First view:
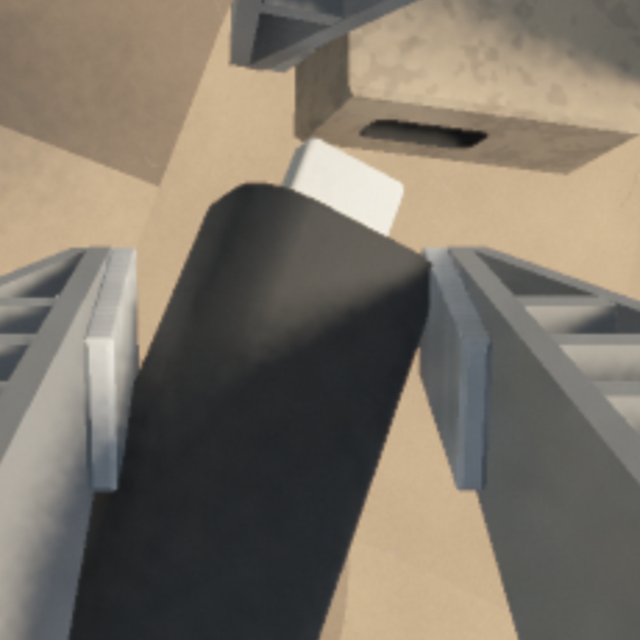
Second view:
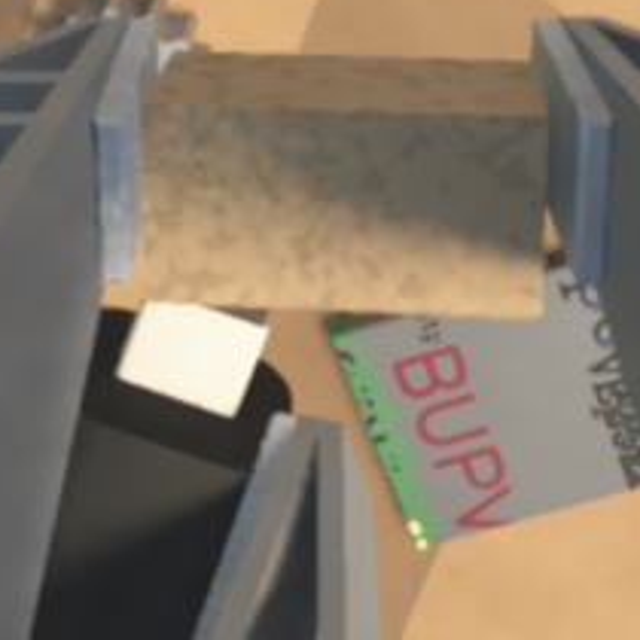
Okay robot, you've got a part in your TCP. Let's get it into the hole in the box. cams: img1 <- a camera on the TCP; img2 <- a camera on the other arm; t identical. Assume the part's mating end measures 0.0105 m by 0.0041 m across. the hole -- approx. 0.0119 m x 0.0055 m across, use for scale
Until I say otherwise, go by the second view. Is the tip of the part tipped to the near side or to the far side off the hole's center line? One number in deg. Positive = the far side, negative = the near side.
-4
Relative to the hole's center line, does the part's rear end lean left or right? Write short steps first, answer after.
Tip at x=210, y=298
30 mm back along its center line: x=95, y=594
If it were straight, that would be at x=213, y=624
The difference has a component of 119.1 px left
At about 11.6 px/mm, that's 119.1 / 11.6 = 10.3 mm
Its rear end leans asin(10.3 / 30) = 20° that way, so its tip points right
=> Left
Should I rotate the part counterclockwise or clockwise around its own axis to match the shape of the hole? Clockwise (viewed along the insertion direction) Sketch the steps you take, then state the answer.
Across its tip, its midline runs from x=154, y=277 to x=267, y=318
Matched to the hole, that would run from x=154, y=276 to x=267, y=320
So it's rolled about 4° clockwise
=> Counterclockwise
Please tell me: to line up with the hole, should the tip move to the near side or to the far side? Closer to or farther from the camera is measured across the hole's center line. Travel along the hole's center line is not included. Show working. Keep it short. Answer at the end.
The second view: tip at x=210, y=298, hole at x=291, y=269
The first view: tip at x=350, y=166, hole at x=423, y=134
Let g be the gap along the axis, d the offset away from the second view's camera, and s the offset to the right in the second view
s ≈ -6.6 mm
In the second view it looks 2.3 mm out along the axis: 0.91 g - 0.41 d - 0.01 s = 2.3
In the first view it looks 2.8 mm out along the axis: 0.94 g + 0.28 d + 0.18 s = 2.8
Solving: g = 3.5 mm, d = 2.4 mm
=> Near side
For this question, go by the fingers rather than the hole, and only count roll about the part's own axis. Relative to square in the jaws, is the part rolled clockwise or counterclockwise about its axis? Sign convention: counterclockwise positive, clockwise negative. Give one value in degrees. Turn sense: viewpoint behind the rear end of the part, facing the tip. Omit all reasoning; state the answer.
-22
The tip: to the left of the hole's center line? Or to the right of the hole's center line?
Left
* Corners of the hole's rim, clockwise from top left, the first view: x=354, y=136, x=376, y=117, x=494, y=132, x=468, y=150
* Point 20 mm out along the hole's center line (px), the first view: x=428, y=344
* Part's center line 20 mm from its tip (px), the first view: x=276, y=361
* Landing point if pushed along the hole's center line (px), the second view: x=210, y=258
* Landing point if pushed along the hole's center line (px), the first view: x=350, y=131
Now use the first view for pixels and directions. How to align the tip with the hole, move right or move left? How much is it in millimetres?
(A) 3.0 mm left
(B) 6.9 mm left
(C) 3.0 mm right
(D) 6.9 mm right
D
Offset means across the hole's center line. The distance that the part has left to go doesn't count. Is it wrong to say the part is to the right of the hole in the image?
Yes
